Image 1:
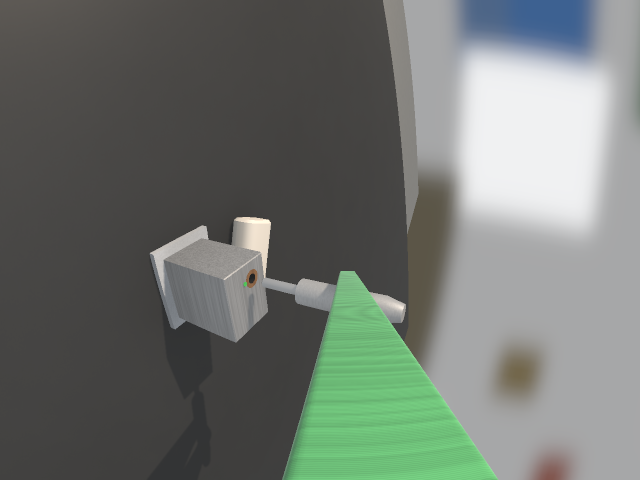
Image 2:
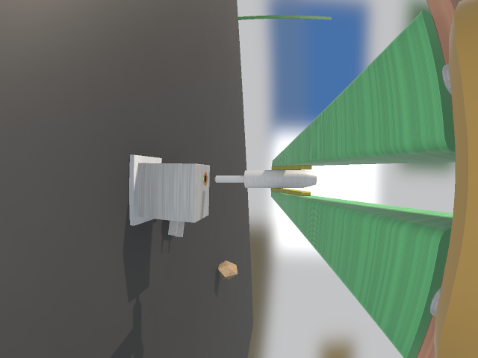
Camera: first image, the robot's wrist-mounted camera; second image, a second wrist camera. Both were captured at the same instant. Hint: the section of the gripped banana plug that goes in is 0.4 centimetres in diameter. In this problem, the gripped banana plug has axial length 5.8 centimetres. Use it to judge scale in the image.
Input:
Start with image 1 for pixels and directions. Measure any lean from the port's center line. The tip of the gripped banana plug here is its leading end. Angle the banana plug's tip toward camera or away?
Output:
toward
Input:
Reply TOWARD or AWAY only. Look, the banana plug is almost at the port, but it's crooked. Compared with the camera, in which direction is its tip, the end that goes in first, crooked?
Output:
AWAY
